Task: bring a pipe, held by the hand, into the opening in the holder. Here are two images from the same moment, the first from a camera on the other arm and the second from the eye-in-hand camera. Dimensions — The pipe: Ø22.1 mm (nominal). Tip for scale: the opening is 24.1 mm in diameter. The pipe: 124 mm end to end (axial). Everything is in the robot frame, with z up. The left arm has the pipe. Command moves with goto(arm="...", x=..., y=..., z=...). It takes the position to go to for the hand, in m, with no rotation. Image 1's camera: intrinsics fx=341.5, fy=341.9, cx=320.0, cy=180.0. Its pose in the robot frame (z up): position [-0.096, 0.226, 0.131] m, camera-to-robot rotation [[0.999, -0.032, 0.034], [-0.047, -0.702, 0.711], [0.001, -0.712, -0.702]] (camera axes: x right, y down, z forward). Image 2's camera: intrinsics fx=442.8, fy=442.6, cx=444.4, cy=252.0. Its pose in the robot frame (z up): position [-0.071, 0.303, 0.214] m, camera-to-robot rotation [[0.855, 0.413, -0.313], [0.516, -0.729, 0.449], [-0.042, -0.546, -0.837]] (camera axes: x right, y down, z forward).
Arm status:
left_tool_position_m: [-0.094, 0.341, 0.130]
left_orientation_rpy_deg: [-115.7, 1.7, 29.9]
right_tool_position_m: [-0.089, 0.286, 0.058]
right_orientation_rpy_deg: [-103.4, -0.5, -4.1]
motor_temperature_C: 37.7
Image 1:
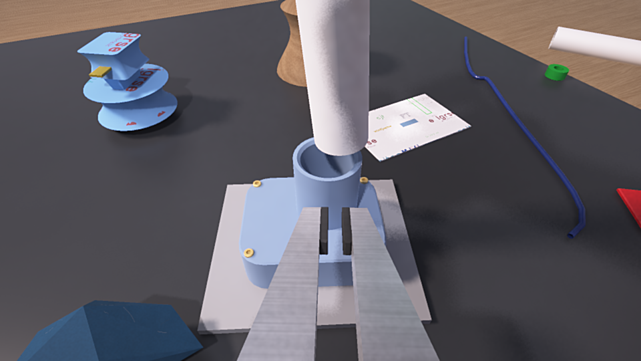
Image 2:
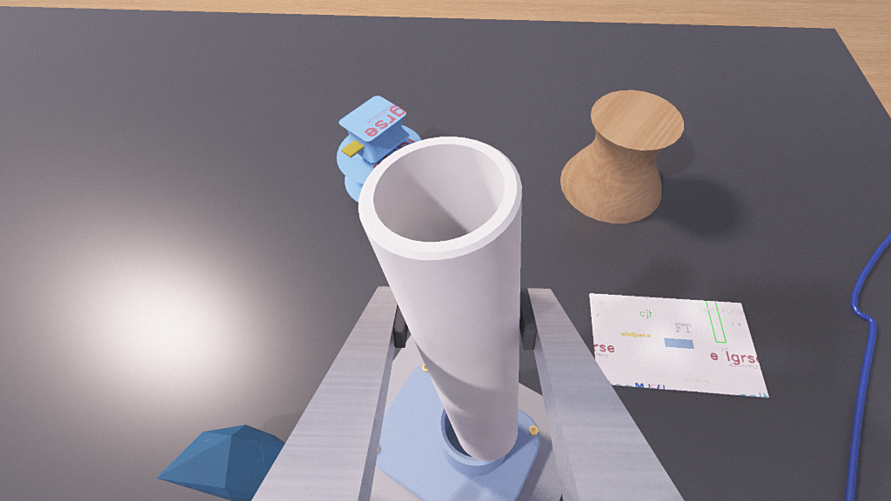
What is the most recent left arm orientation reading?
[-115.7, 1.7, 29.9]
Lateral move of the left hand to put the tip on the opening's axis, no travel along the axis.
goto(arm="left", x=-0.099, y=0.343, z=0.130)
